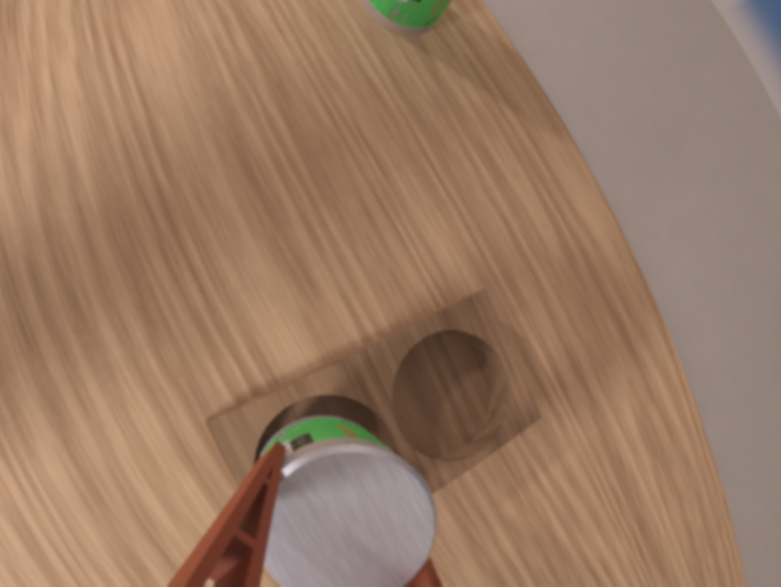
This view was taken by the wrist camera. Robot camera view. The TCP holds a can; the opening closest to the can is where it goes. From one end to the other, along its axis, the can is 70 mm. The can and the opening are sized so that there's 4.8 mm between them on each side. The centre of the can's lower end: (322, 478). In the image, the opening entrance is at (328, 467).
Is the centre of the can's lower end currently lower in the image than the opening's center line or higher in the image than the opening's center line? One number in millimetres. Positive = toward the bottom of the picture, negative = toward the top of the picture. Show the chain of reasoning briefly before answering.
Leading end at (322, 478), opening at (328, 467)
Gap along the axis ≈ 5.5 mm
Pushed straight in, it lands at (320, 476)
Its miss has a component of 8.6 px toward the bottom of the picture
Scale that way ≈ 1.96 px/mm
Offset = 8.6 / 1.96 = 4.4 mm
Answer: 4.4
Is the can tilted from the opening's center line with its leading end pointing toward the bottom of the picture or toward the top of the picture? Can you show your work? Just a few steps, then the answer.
Leading end at (322, 478)
50 mm back along its center line: (339, 514)
If it were straight, that would be at (353, 506)
The difference has a component of 7.5 px toward the bottom of the picture
At about 2.47 px/mm, that's 7.5 / 2.47 = 3.0 mm
Its back end leans asin(3.0 / 50) = 3° that way, so its leading end points toward the top of the picture
Answer: up
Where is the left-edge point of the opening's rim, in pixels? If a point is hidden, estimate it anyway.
(253, 467)
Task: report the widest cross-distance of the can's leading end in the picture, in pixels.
123 px
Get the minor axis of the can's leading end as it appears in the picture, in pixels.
114 px
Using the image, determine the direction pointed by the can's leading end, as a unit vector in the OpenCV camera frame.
[-0.27, 0.20, 0.94]
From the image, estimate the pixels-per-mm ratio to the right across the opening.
2.0
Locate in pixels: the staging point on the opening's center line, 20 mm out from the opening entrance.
(339, 475)
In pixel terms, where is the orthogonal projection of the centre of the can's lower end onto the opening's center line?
(331, 469)
